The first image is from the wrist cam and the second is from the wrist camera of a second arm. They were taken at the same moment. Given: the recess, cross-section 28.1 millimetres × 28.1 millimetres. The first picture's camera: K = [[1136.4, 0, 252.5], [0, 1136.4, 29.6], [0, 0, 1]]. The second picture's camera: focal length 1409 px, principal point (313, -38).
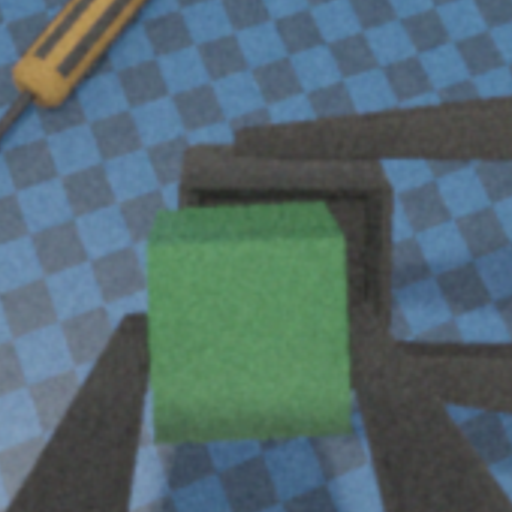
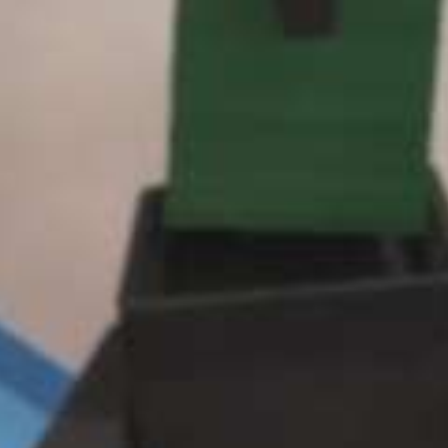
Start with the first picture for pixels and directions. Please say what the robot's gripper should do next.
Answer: Swing the grasped block's rear end 8 degrees away from the camera, pivoting on its leading end. Roll it 3 degrees clockwise, as seen from its rear end. Shift the grasped block 6.8 mm right. Then slide it straight in.
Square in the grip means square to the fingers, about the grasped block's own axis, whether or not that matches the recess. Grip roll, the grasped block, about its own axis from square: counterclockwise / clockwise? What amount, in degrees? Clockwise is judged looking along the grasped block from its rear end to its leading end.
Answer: 0 degrees
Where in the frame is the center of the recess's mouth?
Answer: (284, 281)
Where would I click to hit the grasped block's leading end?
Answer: (244, 288)
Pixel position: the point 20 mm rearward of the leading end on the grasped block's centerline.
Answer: (247, 320)
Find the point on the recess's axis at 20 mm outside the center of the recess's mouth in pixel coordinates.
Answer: (291, 329)
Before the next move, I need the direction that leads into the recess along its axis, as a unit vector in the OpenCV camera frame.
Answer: [-0.02, -0.14, 0.99]
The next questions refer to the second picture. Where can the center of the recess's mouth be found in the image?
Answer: (292, 226)
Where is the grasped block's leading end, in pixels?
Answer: (285, 184)
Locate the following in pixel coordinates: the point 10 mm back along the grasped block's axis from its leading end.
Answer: (291, 100)
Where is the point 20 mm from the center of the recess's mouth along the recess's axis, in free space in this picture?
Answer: (277, 49)
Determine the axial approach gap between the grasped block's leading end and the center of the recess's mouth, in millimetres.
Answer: 2.4 mm
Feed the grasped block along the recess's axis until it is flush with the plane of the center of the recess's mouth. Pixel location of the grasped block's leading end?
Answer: (287, 205)
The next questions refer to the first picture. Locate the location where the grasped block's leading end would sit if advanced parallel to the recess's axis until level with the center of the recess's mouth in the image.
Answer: (244, 283)
